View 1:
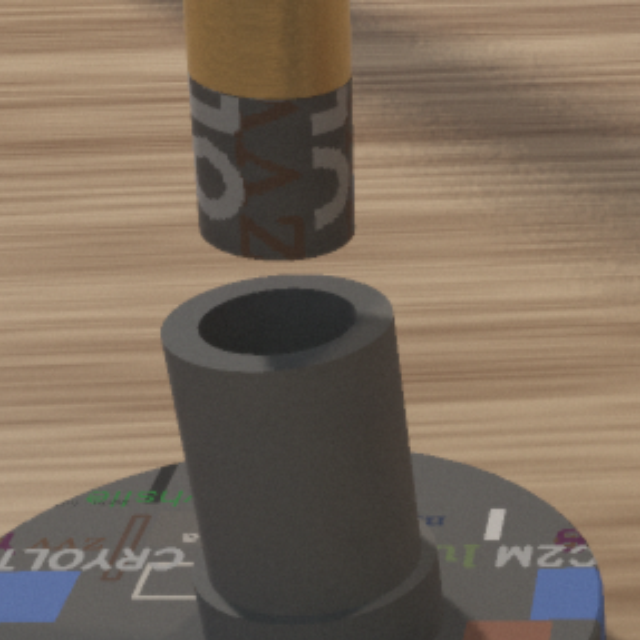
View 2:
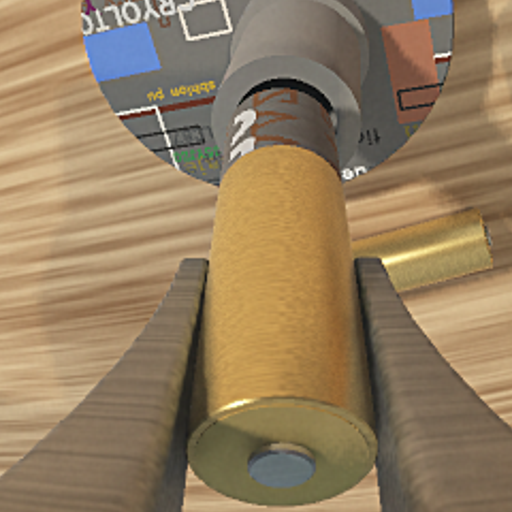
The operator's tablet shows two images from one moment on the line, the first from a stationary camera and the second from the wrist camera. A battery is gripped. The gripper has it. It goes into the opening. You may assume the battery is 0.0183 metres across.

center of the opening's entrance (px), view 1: (278, 320)
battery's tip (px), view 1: (277, 231)
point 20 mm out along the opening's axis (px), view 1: (253, 163)
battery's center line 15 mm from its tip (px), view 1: (272, 110)
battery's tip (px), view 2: (280, 136)
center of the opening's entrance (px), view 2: (285, 125)
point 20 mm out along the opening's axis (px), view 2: (273, 182)
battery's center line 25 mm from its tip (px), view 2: (281, 221)
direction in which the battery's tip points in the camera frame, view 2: [0.02, -0.48, 0.88]
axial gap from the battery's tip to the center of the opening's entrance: 0.0103 m
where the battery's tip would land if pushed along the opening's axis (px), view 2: (286, 109)
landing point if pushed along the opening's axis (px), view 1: (289, 309)

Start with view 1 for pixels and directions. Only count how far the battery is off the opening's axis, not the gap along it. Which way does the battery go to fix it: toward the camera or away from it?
Toward the camera, 2.8 mm.

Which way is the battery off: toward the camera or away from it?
Away from the camera, 2.8 mm.

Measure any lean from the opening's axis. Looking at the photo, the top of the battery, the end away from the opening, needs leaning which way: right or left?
left

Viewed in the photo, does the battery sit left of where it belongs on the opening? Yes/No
No

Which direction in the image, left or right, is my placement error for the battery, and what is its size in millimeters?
Right, 1.6 mm

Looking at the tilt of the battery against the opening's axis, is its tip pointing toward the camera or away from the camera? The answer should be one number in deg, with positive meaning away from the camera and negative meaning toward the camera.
+2

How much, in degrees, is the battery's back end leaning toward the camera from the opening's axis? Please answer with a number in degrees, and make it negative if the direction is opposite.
+2

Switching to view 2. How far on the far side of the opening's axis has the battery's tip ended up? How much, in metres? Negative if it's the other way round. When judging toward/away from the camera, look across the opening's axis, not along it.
-0.0032
